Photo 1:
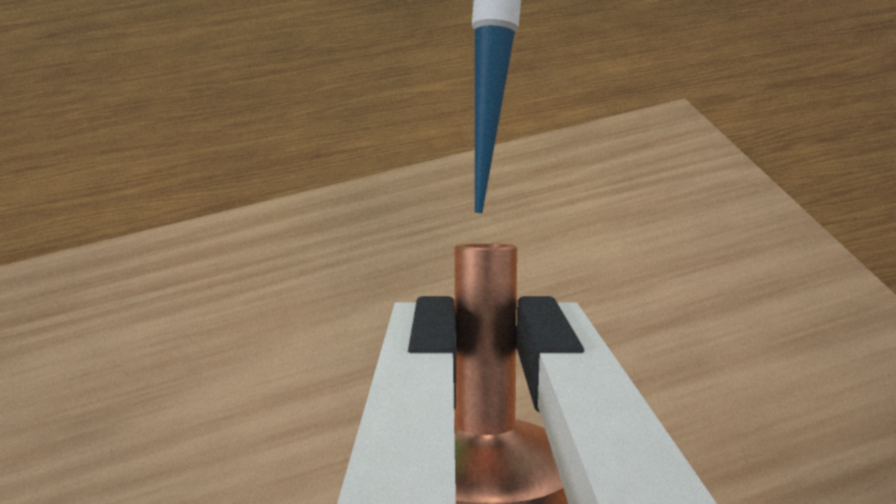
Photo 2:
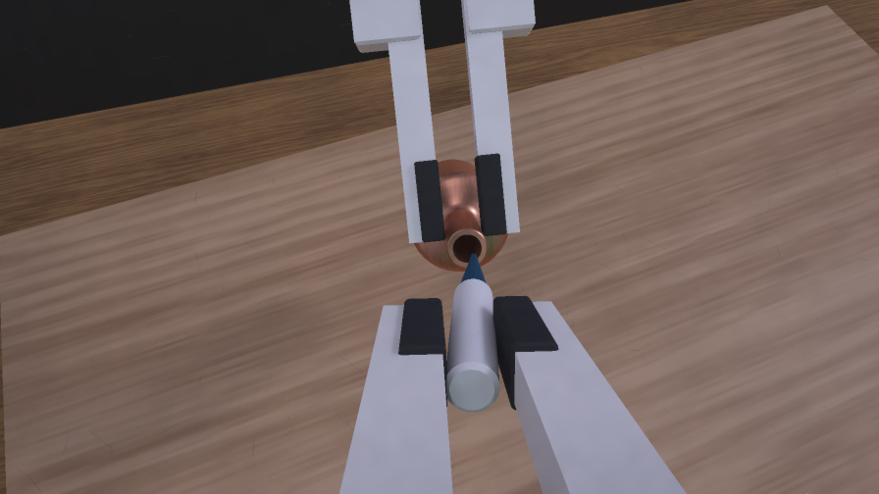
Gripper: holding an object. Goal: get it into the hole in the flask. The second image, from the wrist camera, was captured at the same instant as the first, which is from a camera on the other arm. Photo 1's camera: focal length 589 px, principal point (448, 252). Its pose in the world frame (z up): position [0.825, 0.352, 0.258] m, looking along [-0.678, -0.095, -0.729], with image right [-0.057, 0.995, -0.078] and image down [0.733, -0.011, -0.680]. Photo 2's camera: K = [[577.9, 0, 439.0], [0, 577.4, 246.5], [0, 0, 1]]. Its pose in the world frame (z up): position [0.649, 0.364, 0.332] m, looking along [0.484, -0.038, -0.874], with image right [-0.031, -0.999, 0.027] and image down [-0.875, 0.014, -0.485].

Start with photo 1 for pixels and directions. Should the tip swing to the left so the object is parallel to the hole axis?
no
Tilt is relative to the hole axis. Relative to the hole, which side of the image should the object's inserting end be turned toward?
Right
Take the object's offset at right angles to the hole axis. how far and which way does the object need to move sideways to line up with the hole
2 mm right
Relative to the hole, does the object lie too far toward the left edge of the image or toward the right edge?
It lies too far toward the left edge.
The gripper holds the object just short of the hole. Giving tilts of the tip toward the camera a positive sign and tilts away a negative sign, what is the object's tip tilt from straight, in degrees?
+2°
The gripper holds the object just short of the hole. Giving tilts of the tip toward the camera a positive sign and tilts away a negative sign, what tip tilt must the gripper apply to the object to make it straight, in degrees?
-2°
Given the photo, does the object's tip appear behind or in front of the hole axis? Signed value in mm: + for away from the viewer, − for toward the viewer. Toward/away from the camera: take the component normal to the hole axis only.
1
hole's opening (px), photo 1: (485, 245)
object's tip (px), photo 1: (478, 213)
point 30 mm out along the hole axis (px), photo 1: (486, 100)
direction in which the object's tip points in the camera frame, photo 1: [-0.08, 0.99, 0.07]
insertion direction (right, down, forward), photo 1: [0.00, 1.00, 0.09]
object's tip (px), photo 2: (473, 255)
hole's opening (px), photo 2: (467, 248)
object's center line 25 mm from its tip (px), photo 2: (473, 280)
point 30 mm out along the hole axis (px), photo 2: (474, 273)
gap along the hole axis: 7 mm
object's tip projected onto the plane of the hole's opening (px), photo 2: (472, 250)
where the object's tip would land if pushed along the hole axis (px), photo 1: (478, 245)
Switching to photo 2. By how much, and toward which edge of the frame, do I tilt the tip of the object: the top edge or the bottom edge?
2° toward the bottom edge
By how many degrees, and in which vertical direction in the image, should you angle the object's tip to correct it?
2° down
